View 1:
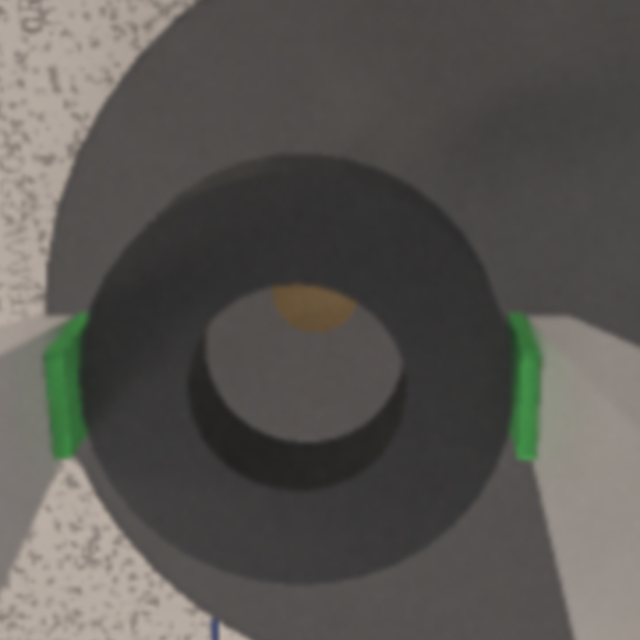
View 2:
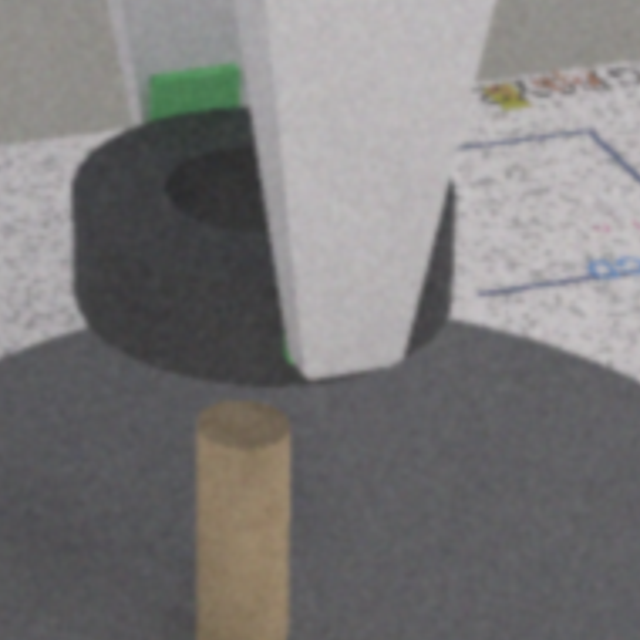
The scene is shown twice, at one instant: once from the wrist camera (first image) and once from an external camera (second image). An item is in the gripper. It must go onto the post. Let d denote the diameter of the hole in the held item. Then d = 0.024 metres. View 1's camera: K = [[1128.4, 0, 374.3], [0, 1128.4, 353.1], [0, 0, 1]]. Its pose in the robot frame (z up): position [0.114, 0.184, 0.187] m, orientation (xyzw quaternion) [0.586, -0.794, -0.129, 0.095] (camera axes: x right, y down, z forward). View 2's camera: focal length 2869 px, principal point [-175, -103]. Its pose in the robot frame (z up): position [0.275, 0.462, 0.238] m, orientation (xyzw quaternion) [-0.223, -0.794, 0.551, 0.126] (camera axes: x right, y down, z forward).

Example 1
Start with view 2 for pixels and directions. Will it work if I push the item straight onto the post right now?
Yes. It's lined up and straight, so guide it straight on.
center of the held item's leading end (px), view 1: [304, 350]
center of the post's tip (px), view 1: [315, 291]
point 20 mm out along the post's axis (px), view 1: [307, 334]
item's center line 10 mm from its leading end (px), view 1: [299, 377]
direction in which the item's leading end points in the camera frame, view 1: [0.00, -0.31, 0.95]
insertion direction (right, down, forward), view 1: [0.00, -0.32, 0.95]
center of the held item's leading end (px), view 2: [261, 290]
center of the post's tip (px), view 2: [243, 424]
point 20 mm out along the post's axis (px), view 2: [244, 288]
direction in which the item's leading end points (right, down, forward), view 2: [0.05, 0.93, 0.36]
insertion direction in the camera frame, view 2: [0.05, 0.93, 0.36]
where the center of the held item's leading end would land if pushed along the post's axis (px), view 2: [259, 423]
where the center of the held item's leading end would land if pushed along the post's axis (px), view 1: [313, 305]
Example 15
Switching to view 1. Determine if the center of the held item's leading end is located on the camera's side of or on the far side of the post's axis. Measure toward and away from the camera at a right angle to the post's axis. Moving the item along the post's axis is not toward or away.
far side
